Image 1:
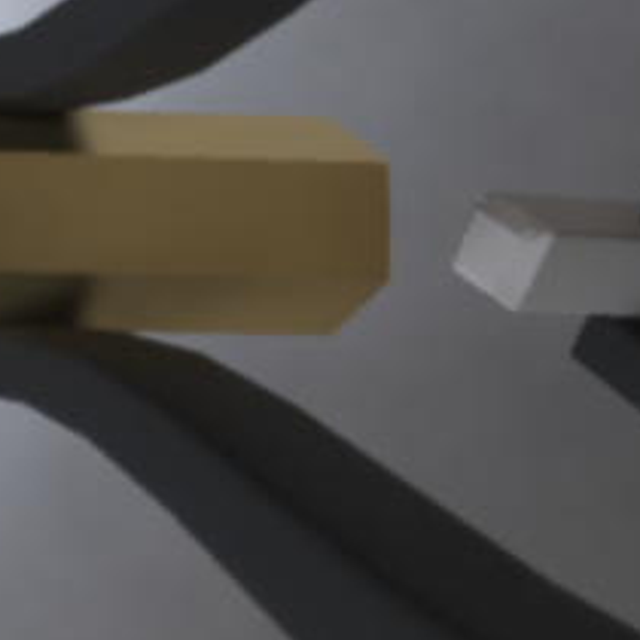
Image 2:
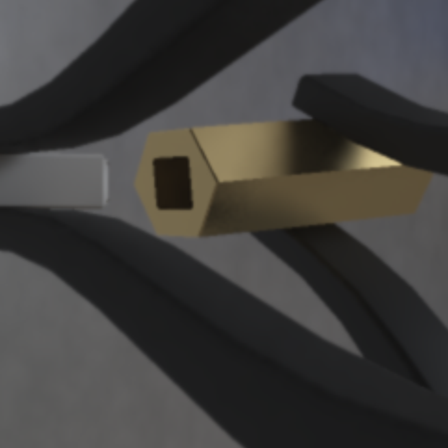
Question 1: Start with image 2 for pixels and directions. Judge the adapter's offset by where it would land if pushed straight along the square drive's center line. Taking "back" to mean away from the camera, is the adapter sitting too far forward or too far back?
too far back
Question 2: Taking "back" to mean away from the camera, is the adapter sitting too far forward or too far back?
too far back
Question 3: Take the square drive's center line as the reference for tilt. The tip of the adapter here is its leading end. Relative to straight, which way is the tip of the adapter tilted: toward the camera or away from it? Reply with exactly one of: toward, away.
toward
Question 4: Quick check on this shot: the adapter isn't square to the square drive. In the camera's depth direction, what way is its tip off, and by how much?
Toward the camera, 7°
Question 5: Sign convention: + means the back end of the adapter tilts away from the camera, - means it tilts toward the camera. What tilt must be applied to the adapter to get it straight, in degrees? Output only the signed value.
-7
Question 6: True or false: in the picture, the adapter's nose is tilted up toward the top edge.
False
